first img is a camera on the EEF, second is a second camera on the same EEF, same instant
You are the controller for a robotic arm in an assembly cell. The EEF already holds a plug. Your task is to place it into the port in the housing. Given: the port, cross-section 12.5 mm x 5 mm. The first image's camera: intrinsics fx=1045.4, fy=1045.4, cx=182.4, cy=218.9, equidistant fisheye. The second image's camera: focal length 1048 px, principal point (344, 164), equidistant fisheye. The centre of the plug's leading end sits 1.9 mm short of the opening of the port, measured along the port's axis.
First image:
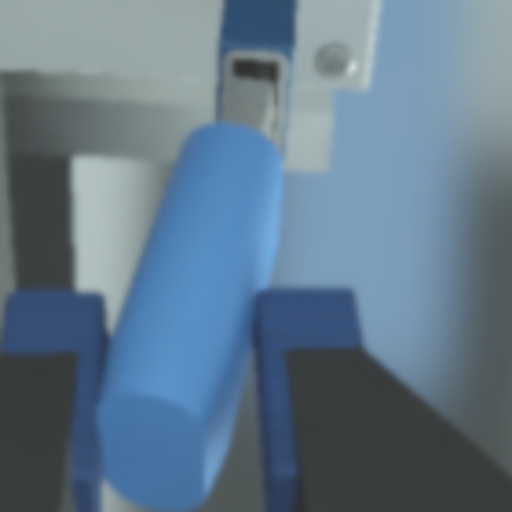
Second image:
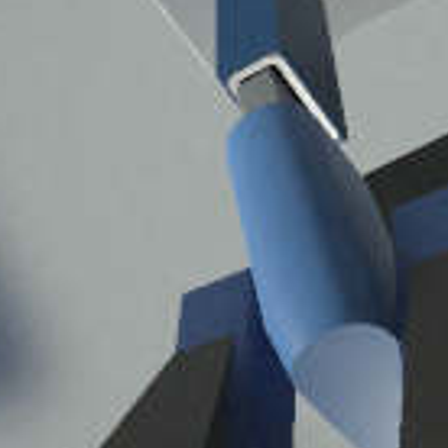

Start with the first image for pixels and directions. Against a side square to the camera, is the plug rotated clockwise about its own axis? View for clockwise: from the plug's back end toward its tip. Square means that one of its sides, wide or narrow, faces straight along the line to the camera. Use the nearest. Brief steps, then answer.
Across its tip, its midline runs from (232, 121) to (273, 126)
Square to the camera, that would run from (232, 117) to (272, 129)
So it's rolled about 11° counterclockwise
Answer: no
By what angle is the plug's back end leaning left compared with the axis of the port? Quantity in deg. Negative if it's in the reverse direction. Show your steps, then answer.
Tip at (252, 123)
30 mm back along its center line: (191, 328)
If it were straight, that would be at (236, 331)
The difference has a component of 45.7 px left
At about 11.49 px/mm, that's 45.7 / 11.49 = 4.0 mm
Its back end leans asin(4.0 / 30) = 8° that way, so its tip points right
Answer: 8
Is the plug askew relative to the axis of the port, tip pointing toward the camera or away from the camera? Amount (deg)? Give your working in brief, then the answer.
If it were straight, the plug would be seen about 37° from end-on
It's seen about 38° from end-on
Its back end leans 38 - 37 = 1° away from the camera, so its tip points toward the camera
Answer: toward, 1°
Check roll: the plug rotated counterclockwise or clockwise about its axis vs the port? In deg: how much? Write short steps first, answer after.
Across its tip, its midline runs from (232, 121) to (273, 126)
Matched to the port, that would run from (232, 120) to (273, 126)
So it's rolled about 1° counterclockwise
Answer: counterclockwise, 1°
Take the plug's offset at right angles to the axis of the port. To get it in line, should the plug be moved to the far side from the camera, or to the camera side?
To the camera side, 0.9 mm.
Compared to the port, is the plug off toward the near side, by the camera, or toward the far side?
Toward the far side, 0.9 mm.
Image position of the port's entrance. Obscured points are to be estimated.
(253, 107)
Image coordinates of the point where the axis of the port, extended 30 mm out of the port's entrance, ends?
(238, 308)
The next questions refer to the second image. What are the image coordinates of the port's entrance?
(284, 110)
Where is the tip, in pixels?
(280, 115)
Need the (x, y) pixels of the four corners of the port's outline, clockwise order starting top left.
(235, 82), (274, 61), (330, 138), (293, 157)
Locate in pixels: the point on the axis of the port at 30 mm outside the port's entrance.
(303, 297)
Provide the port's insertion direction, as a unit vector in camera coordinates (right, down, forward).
[-0.10, -0.61, 0.79]
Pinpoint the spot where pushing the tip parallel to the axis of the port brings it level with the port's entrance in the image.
(279, 105)
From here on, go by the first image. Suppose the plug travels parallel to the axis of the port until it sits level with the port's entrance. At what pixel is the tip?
(253, 113)
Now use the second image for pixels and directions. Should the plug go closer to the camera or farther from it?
Farther
